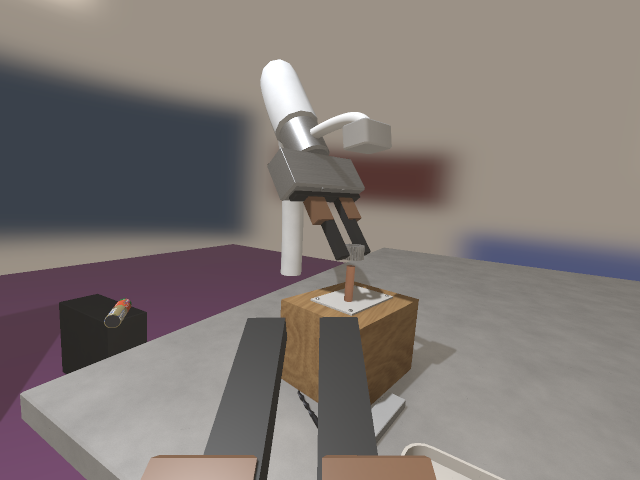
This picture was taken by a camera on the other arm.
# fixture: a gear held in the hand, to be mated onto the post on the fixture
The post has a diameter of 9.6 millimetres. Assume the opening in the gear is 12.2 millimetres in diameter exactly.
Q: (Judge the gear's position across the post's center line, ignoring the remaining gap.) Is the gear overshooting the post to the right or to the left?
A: right
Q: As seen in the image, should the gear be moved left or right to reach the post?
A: Left
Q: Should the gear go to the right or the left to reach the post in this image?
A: The left
